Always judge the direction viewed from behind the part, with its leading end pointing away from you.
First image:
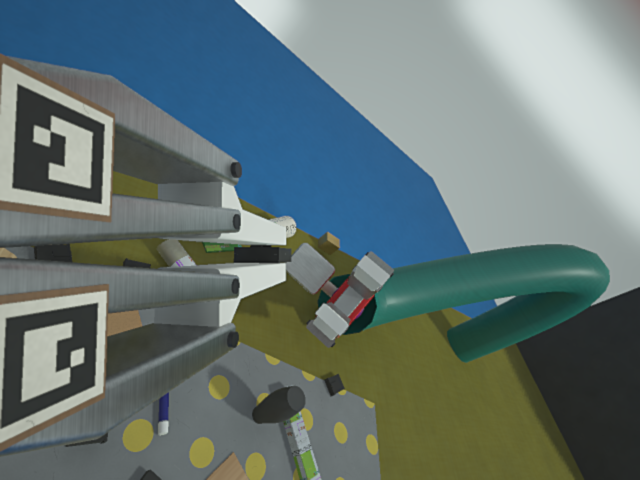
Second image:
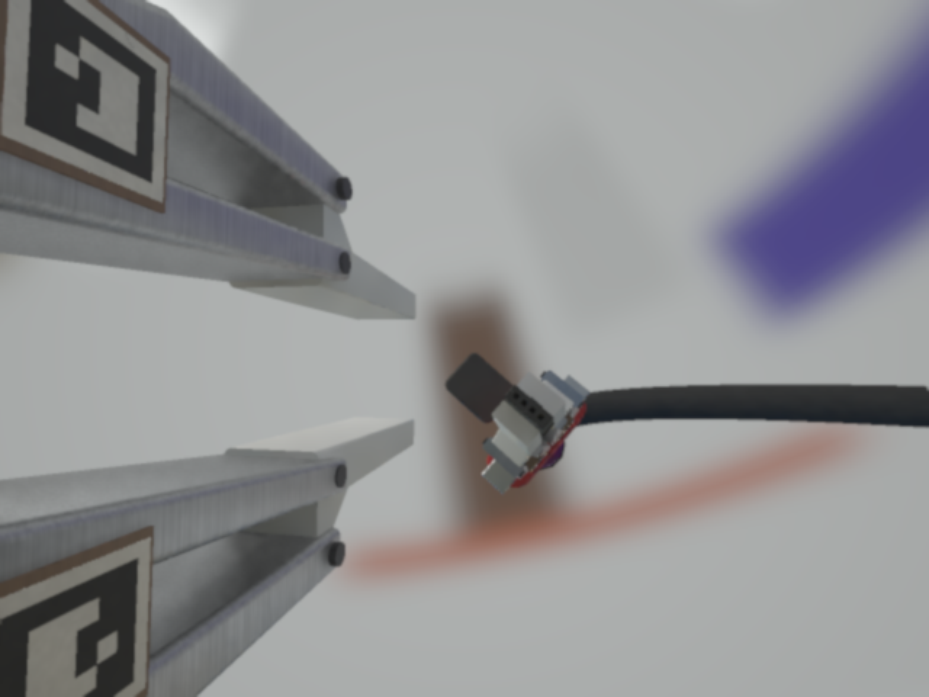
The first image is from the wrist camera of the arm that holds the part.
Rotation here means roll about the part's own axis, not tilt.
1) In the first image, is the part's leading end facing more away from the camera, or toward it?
away
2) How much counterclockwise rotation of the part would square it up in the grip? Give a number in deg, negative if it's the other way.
0
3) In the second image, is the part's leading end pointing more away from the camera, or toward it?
toward
